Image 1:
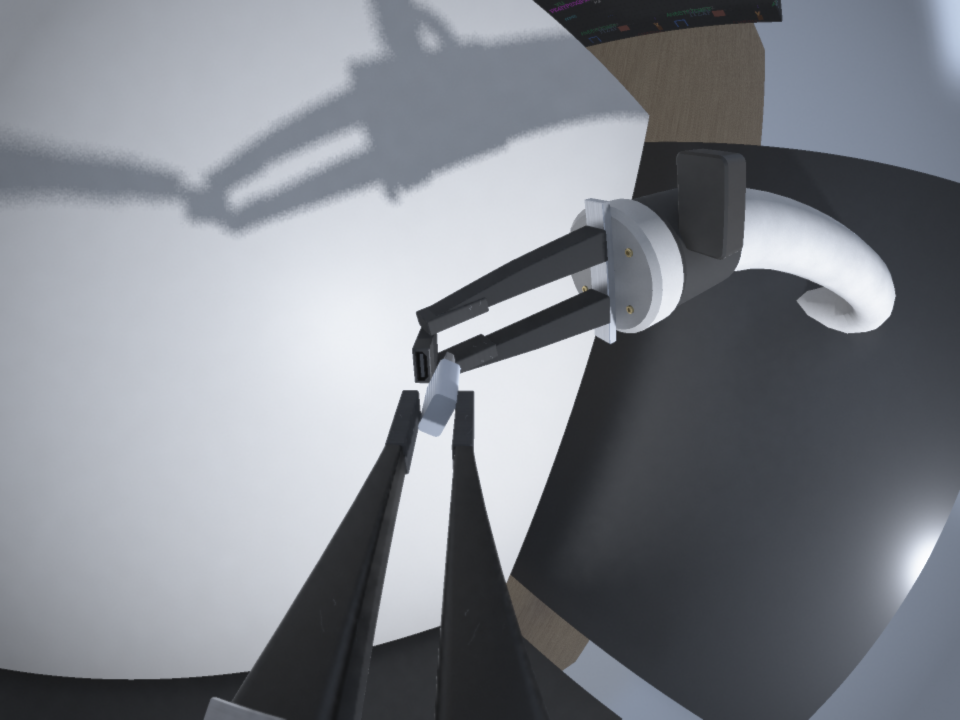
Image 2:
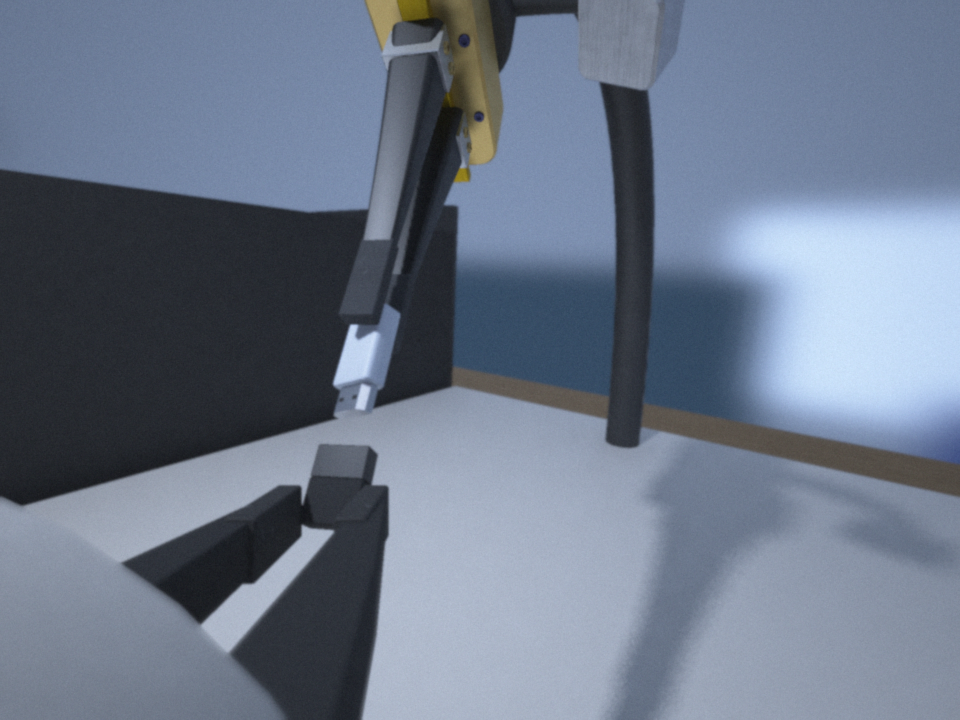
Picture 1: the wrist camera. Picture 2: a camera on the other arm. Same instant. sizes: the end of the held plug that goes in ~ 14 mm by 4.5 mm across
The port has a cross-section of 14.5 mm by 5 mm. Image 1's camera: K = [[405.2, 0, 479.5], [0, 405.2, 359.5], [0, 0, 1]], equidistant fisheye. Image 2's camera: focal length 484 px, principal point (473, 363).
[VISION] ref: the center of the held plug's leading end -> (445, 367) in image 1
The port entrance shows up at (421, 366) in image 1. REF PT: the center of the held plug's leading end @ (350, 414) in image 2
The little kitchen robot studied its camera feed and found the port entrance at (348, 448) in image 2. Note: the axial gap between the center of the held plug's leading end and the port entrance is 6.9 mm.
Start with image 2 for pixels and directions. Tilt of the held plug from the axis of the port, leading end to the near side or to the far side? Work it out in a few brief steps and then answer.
Leading end at (350, 414)
30 mm back along its center line: (373, 328)
If it were straight, that would be at (371, 330)
The difference has a component of 2.3 px to the near side
At about 1.57 px/mm, that's 2.3 / 1.57 = 1.5 mm
Its back end leans asin(1.5 / 30) = 3° that way, so its leading end points to the far side
Answer: far side
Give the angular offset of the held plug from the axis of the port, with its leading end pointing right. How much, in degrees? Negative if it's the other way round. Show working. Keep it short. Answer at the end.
Leading end at (350, 414)
30 mm back along its center line: (373, 328)
If it were straight, that would be at (371, 330)
The difference has a component of 1.5 px right
At about 3.13 px/mm, that's 1.5 / 3.13 = 0.5 mm
Its back end leans asin(0.5 / 30) = 1° that way, so its leading end points left
Answer: -1
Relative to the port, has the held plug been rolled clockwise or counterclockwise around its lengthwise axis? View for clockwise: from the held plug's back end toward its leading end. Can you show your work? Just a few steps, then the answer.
Across its leading end, its midline runs from (344, 411) to (355, 417)
Matched to the port, that would run from (347, 411) to (353, 417)
So it's rolled about 26° clockwise
Answer: clockwise
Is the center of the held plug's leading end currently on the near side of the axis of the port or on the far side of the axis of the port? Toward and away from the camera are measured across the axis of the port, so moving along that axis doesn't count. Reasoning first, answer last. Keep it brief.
Image 2: leading end at (350, 414), port at (348, 448)
Image 1: leading end at (445, 367), port at (421, 366)
Let g be the gap along the axis, d the offset away from image 2's camera, and s the offset to the right in image 2
s ≈ -2.1 mm
In image 2 it looks 9.8 mm out along the axis: 0.96 g - 0.29 d = 9.8
In image 1 it looks -2.5 mm out along the axis: 0.51 g + 0.64 d - 0.58 s = -2.5
Solving: g = 6.8 mm, d = -11.2 mm
Answer: near side
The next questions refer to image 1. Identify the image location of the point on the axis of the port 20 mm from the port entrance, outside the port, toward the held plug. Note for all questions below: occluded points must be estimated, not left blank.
(413, 391)
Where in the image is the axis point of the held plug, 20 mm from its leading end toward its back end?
(440, 392)
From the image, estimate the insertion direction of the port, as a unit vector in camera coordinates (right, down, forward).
[0.03, -0.47, 0.88]
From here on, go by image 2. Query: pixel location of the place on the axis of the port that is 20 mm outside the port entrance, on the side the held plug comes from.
(362, 391)
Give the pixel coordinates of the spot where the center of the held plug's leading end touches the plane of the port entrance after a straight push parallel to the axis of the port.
(344, 436)
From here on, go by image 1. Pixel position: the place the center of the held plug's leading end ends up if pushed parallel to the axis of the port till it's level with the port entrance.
(446, 359)
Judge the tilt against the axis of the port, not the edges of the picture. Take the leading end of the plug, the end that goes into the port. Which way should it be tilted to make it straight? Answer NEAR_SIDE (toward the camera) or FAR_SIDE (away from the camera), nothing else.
NEAR_SIDE
